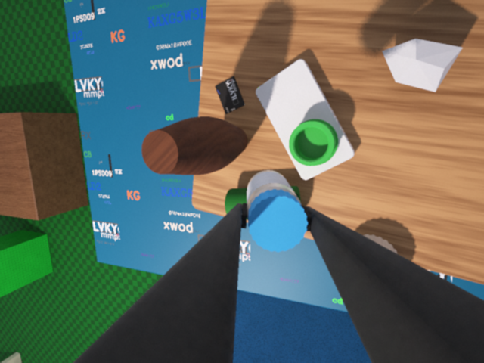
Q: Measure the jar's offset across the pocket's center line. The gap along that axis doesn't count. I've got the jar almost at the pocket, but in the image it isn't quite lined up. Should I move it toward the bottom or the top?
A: top
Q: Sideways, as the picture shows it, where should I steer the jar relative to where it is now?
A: Further right
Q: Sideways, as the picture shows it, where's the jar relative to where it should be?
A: Too far left
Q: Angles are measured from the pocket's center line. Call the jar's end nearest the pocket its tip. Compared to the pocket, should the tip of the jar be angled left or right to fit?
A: Right.
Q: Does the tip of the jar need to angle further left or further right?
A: Further right
